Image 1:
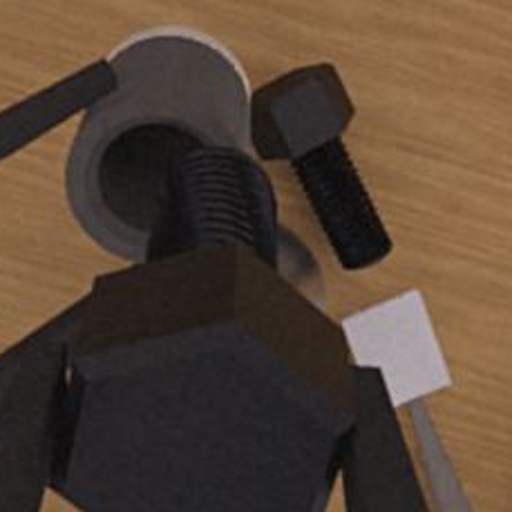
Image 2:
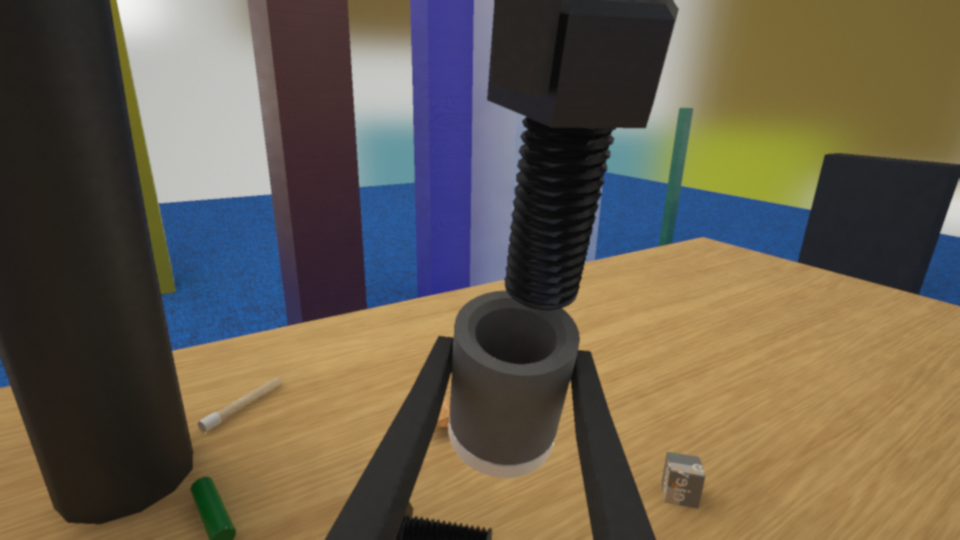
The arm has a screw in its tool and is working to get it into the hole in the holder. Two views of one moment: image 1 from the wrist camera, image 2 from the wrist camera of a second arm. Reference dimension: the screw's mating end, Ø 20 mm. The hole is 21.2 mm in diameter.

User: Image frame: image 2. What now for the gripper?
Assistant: Shift the screw 4.3 mm to the left and 9.6 mm nearer to the camera. Then guide it straight in.

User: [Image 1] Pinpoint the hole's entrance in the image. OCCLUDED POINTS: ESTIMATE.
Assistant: (156, 184)

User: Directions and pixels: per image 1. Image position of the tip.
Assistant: (216, 199)

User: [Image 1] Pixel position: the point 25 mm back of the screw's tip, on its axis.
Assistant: (210, 273)

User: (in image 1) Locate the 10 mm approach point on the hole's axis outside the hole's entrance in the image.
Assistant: (151, 210)

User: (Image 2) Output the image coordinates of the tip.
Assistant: (540, 288)

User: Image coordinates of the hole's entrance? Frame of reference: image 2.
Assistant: (517, 328)

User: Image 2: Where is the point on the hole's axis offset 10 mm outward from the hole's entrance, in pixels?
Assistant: (521, 297)

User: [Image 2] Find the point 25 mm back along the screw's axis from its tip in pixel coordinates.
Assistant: (555, 202)

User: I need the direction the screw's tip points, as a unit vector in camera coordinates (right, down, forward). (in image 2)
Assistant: [-0.07, 0.82, 0.57]

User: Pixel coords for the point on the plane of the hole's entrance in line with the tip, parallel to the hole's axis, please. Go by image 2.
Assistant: (537, 308)

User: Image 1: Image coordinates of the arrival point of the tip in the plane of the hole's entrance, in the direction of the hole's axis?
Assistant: (217, 182)
